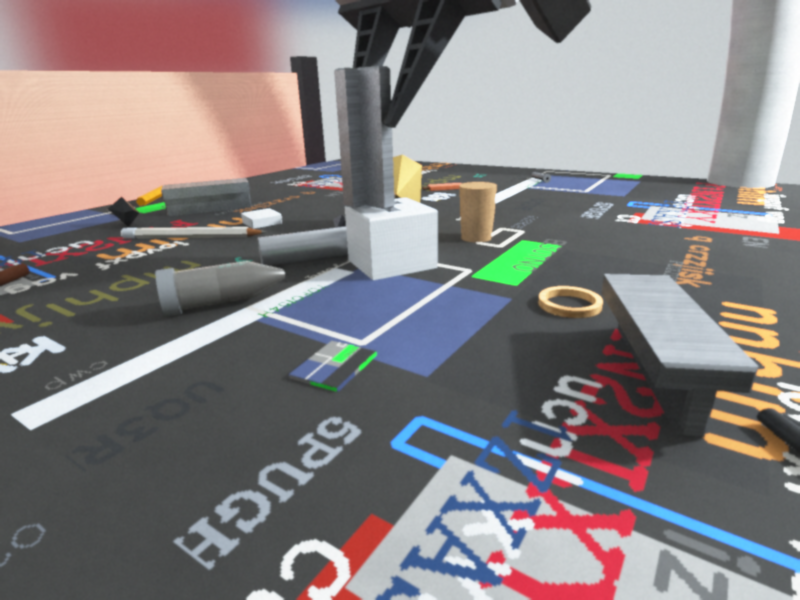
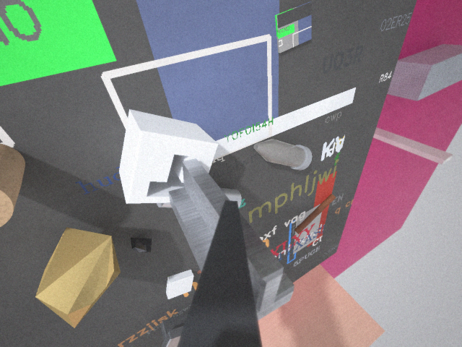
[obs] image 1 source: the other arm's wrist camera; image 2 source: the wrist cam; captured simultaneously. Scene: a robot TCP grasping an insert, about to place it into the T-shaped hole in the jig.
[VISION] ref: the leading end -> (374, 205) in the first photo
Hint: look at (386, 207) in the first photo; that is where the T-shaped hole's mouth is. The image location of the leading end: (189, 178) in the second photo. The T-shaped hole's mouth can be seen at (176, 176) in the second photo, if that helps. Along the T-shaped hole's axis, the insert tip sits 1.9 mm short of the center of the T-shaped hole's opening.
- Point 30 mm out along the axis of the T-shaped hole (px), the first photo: (384, 159)
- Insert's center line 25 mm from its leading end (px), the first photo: (372, 166)
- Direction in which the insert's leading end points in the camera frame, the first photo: [0.03, 0.92, 0.39]
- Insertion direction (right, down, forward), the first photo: [0.03, 0.92, 0.39]
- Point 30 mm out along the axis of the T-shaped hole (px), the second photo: (193, 207)
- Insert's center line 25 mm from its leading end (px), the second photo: (205, 202)
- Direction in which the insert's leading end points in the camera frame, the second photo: [-0.48, -0.50, 0.72]
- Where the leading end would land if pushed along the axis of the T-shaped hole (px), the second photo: (188, 177)
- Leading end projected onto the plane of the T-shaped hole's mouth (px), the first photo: (374, 208)
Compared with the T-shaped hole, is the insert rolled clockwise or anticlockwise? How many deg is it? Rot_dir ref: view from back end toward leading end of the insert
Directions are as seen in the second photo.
20° anticlockwise
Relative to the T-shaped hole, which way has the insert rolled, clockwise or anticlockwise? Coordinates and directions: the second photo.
Anticlockwise
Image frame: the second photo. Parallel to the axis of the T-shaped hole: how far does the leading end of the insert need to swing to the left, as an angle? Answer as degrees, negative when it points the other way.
0
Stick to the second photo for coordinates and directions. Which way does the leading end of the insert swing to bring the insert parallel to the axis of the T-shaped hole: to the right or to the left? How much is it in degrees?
0°
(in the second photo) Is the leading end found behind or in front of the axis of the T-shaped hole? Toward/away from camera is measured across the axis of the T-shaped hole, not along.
Behind
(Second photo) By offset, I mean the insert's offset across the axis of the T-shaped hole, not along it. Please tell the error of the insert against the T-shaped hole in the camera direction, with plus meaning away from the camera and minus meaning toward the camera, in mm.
+5.2 mm
